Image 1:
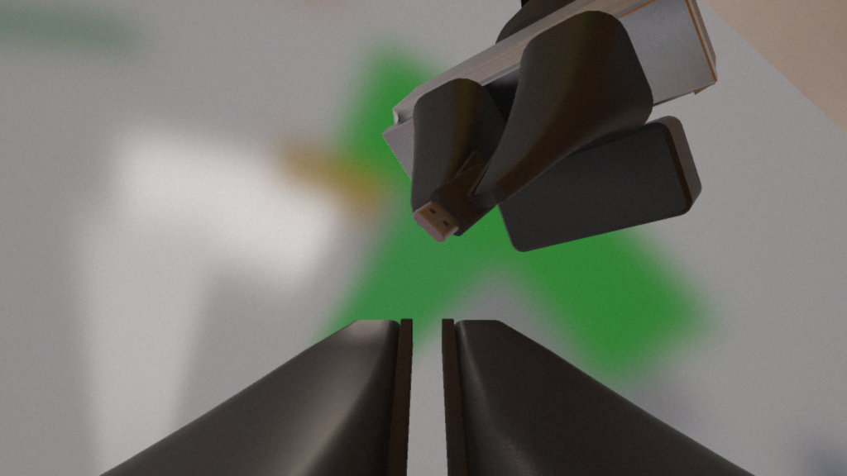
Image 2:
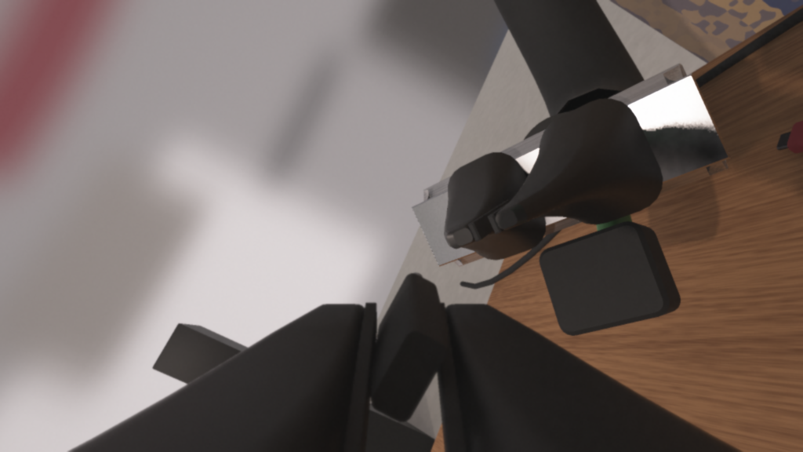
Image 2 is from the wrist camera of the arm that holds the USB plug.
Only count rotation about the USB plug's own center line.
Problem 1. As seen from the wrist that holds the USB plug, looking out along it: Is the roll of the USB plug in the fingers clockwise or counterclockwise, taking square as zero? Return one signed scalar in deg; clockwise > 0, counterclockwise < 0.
28.3

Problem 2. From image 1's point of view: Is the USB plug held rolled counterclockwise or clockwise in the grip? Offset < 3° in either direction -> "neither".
counterclockwise

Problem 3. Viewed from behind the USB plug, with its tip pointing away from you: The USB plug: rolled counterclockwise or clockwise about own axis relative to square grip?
clockwise
